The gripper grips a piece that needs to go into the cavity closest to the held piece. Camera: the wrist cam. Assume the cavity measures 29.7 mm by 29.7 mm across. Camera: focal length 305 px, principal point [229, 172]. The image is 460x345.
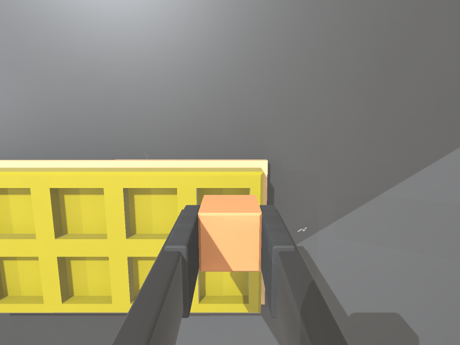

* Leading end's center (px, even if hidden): [230, 219]
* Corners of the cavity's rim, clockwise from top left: [196, 188], [250, 188], [249, 239], [197, 239]
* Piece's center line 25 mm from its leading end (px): [230, 238]
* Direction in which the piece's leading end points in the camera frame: [0.00, -0.18, 0.98]
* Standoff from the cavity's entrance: 20 mm
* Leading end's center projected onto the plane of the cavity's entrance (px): [229, 207]
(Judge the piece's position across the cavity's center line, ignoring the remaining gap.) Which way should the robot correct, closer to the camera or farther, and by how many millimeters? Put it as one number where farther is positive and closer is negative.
+4 mm
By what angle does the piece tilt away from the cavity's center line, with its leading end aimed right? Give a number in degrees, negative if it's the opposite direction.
0
